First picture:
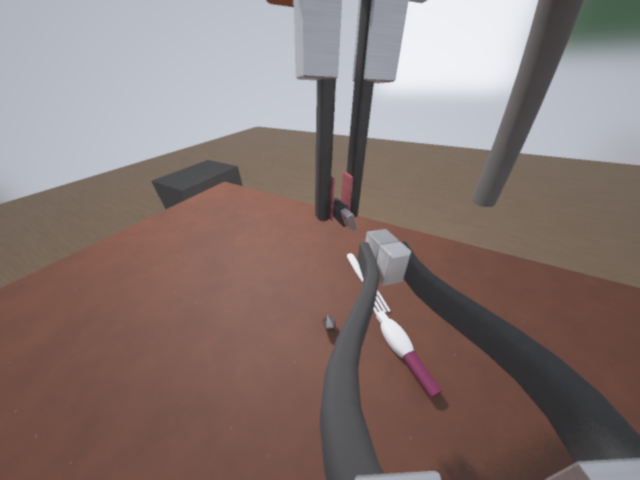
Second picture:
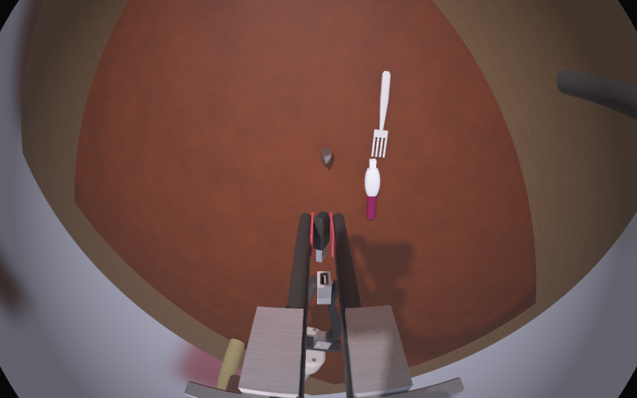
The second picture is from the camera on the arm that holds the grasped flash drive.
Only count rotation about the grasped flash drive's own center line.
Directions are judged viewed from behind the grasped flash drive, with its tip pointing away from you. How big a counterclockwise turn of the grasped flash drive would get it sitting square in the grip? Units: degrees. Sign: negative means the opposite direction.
22
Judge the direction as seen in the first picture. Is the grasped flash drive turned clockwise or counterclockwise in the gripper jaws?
counterclockwise
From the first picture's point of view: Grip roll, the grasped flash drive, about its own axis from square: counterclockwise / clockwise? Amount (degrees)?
counterclockwise, 22°
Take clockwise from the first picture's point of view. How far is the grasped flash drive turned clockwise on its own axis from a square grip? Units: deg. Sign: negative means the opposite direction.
-22
